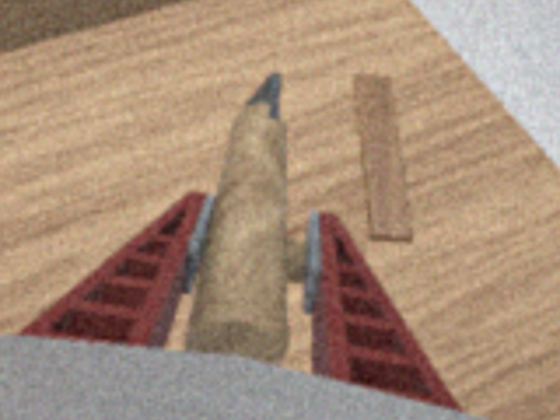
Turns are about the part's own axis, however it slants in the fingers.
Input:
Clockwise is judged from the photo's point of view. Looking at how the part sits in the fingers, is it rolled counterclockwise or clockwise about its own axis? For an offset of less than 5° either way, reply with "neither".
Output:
Clockwise

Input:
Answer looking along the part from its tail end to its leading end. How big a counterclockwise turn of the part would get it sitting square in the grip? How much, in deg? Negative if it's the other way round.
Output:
26.7

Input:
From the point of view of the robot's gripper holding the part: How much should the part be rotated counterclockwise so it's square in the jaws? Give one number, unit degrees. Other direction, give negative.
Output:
26.7
